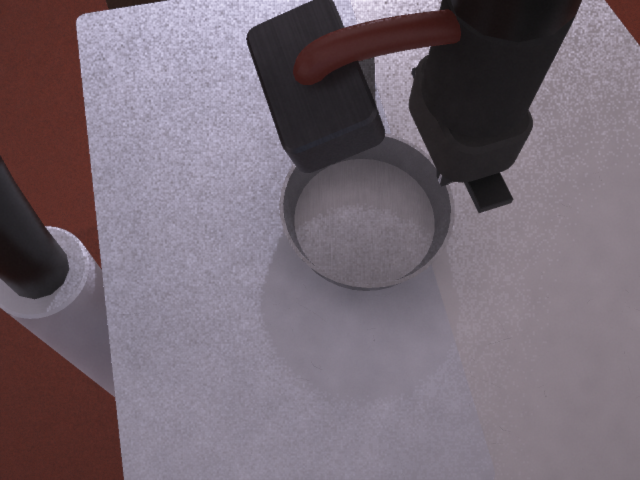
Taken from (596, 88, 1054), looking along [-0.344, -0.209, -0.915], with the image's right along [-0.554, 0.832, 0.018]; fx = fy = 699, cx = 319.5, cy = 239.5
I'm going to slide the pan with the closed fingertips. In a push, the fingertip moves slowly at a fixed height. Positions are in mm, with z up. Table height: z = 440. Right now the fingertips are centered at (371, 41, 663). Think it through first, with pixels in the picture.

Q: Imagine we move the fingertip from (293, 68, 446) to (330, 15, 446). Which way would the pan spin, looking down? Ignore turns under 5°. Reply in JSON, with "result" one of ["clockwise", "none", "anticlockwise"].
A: Center of mass: (365, 210)
Path: (466, 244) to (399, 245)
Looking along the push, its line passes 35 mm left of the center of mass.
Pushing on the left turns it clockwise.
Answer: {"result": "clockwise"}
